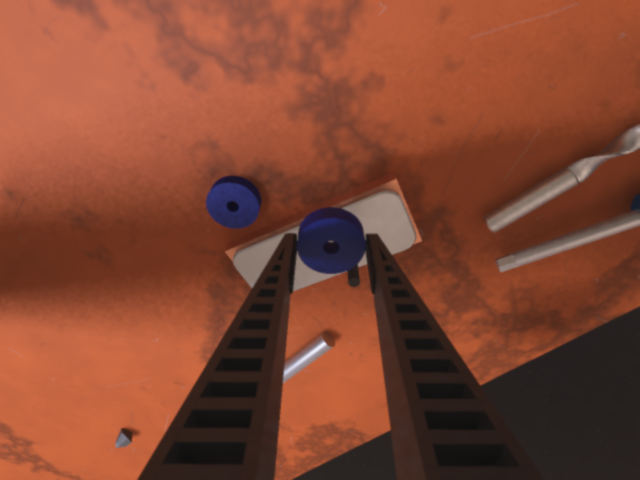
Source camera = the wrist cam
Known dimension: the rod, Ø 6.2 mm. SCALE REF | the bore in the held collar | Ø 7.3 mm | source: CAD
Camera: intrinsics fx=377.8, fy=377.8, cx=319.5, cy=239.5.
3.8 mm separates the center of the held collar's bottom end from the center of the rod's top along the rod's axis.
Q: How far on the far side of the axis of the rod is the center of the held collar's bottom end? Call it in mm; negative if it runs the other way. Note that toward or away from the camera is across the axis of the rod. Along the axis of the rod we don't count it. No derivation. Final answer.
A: -33.0
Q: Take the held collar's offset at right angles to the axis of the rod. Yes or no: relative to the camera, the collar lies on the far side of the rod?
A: No
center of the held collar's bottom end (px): (330,235)
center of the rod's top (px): (354,282)
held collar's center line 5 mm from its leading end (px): (331,241)
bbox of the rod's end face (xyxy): [348, 278, 360, 287]
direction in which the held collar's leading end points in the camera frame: [0.01, -0.57, 0.82]
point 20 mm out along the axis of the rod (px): (356,310)
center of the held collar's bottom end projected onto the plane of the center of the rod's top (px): (330,230)
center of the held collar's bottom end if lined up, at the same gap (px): (354,287)
